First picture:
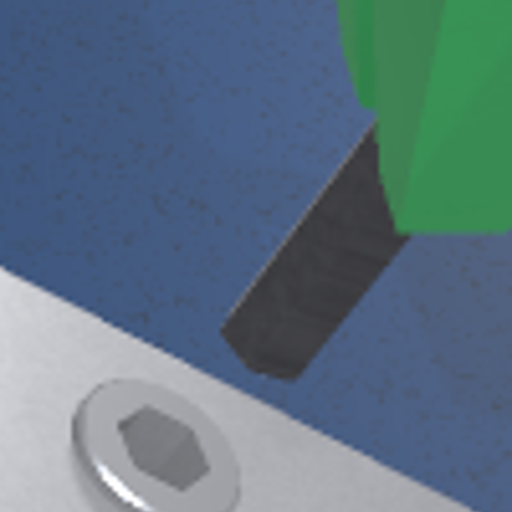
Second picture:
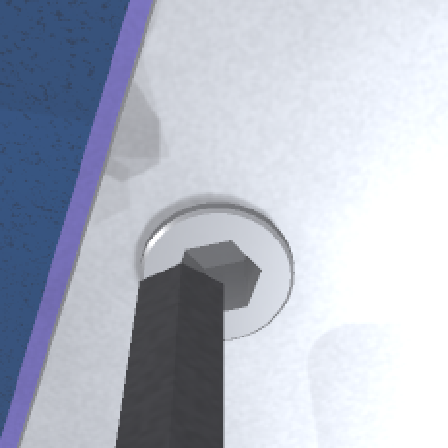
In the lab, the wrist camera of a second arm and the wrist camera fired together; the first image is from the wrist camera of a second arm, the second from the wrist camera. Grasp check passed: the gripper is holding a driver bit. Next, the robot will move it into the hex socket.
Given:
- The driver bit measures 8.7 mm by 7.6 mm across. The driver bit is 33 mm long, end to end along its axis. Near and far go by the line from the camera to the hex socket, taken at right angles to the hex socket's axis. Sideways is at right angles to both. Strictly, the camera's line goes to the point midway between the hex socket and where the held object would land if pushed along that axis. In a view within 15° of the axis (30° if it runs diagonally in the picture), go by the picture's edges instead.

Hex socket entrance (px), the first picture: [164, 447]
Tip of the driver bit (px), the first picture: [261, 347]
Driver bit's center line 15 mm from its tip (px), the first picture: [355, 226]
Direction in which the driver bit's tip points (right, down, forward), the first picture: [-0.54, 0.65, 0.54]
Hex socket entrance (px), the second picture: [217, 278]
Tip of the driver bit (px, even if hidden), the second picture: [181, 300]
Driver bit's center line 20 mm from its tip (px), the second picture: [171, 436]
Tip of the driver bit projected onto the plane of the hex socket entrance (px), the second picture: [184, 246]
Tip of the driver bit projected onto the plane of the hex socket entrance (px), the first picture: [195, 427]
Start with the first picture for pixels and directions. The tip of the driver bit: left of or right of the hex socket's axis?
Right
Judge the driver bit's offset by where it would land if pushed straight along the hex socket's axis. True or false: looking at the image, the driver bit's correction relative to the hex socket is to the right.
False
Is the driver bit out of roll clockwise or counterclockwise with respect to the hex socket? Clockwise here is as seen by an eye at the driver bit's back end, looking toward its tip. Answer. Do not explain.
Counterclockwise
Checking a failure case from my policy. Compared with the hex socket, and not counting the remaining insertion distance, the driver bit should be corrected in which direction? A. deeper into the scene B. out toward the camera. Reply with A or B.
B
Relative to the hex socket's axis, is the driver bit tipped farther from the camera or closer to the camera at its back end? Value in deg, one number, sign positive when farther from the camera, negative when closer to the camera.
-0.6
